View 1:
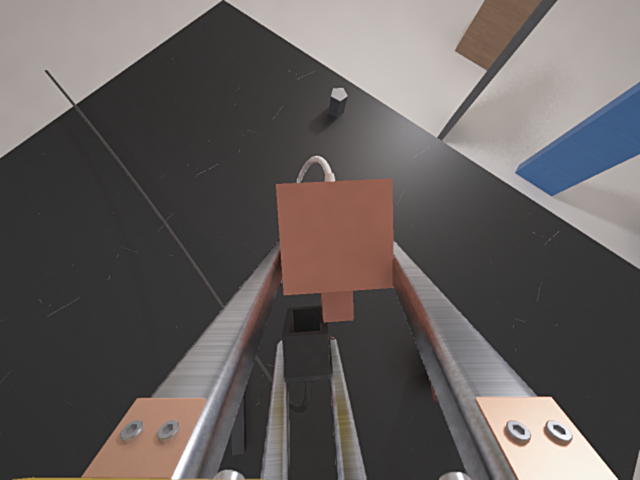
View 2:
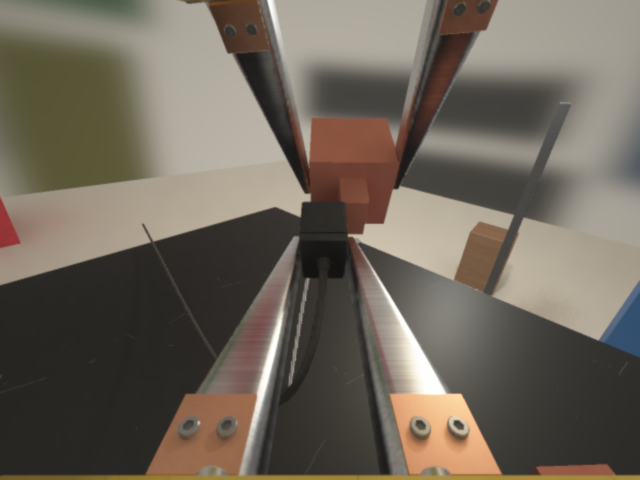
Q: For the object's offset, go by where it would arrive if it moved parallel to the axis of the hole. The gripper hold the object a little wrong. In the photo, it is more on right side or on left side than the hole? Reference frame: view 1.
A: Right side
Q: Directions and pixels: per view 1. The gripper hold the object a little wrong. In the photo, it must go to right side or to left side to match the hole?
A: Left side
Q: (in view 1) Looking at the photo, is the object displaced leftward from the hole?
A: No
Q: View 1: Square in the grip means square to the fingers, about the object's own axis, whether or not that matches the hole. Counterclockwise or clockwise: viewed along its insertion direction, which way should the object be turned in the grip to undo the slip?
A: It should be turned clockwise in the grip.
